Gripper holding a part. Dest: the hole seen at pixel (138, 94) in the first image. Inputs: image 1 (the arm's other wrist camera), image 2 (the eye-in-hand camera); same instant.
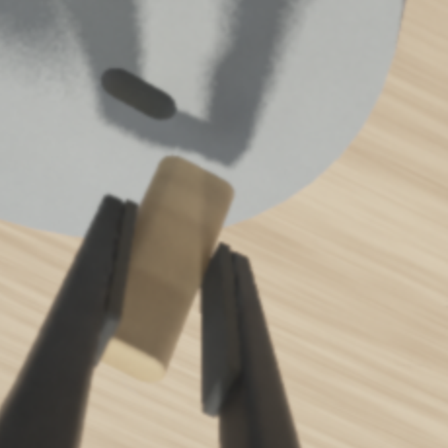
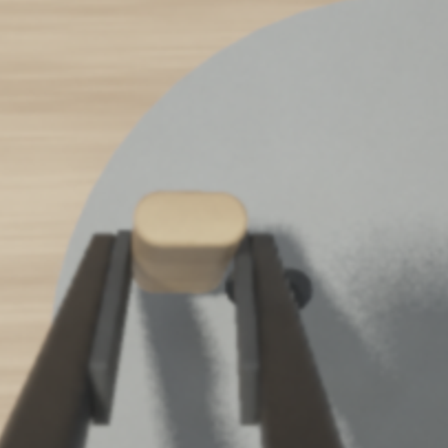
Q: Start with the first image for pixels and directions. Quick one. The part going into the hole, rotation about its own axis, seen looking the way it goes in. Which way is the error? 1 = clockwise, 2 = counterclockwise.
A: 2
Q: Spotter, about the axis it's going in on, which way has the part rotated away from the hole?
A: Counterclockwise
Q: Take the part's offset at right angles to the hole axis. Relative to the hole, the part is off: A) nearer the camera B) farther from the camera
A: B
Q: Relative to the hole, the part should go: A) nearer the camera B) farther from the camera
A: A
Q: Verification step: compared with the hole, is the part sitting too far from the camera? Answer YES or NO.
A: YES
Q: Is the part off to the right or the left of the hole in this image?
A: The right
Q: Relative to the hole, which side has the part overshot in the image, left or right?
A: Right
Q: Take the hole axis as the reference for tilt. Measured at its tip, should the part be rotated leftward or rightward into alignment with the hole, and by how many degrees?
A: Leftward, 2.2°
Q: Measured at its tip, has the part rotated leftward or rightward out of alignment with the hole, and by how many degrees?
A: Rightward, 2.2°
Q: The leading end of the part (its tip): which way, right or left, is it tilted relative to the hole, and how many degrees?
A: Right, 2.2°
